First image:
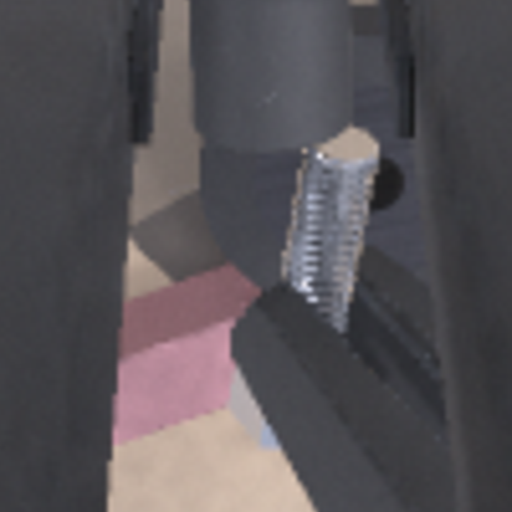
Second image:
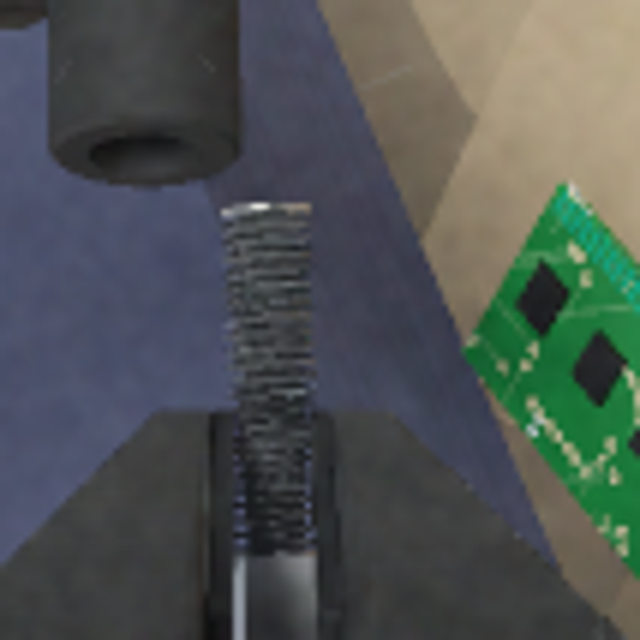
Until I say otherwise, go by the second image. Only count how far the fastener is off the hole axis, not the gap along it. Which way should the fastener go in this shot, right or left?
It should go left.
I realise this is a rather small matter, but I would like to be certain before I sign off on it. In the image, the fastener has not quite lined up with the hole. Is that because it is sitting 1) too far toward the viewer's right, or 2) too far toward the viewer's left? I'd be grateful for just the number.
1
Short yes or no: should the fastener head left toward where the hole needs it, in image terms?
Yes
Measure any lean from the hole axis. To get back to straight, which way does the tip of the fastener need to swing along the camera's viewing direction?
Away from the camera
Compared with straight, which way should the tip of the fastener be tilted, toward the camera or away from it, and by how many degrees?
Away from the camera, 13.0°
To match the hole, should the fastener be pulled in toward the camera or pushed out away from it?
Pushed out
